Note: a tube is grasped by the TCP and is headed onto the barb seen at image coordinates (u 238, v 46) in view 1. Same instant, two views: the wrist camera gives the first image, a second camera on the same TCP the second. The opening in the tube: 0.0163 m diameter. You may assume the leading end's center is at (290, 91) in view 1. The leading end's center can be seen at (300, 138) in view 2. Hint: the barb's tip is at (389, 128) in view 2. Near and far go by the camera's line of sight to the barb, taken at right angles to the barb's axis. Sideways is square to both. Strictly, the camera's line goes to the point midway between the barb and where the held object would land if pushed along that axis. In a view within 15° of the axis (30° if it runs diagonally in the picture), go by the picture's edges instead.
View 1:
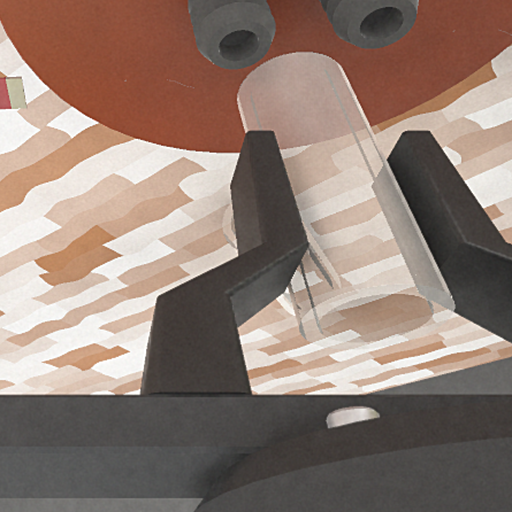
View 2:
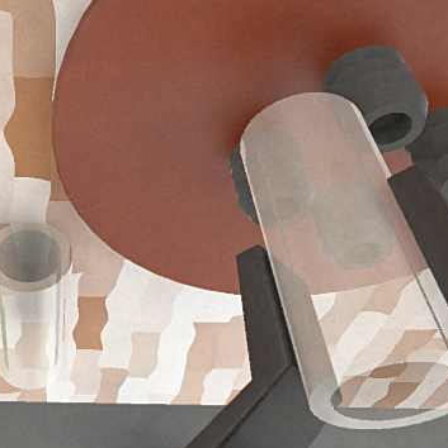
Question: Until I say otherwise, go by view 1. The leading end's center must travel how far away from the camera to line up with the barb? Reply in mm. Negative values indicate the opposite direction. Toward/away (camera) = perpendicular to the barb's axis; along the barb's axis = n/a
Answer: -15
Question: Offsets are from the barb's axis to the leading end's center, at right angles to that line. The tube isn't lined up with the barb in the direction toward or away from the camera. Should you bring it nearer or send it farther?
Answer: Nearer
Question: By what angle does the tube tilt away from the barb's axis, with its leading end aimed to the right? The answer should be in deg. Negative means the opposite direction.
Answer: 0
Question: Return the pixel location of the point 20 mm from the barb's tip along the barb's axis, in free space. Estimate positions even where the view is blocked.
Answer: (261, 119)
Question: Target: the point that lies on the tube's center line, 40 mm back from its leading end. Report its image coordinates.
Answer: (354, 263)
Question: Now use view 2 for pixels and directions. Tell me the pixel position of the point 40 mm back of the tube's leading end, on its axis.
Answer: (372, 329)
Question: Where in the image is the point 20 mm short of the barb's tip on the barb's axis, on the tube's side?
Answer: (432, 210)
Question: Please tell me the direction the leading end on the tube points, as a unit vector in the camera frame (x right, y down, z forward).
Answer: [0.00, -0.71, 0.71]
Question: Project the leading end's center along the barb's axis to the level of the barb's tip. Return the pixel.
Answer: (298, 132)
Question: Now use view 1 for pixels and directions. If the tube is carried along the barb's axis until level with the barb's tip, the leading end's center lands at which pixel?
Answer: (288, 85)
